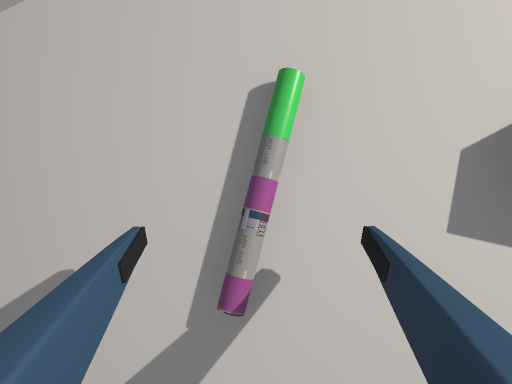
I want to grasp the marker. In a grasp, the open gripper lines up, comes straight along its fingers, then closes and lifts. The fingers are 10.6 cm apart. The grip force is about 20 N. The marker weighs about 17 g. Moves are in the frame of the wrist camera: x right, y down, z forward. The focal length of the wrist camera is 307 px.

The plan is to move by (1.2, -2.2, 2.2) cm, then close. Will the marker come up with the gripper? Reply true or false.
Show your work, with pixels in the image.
Open fingertips: (182, 190) and (370, 190)
Their height above the table: 1.1 cm
Way in: clear.
The fingers overlap it by 0.8 cm from their tips.
Width at the pads: 1.6 cm
Once gripped, the pads press on it about 15° from head-on.
Weight: about 17 g
Center of mass: (262, 188)
The pads can hold that.
Answer: true
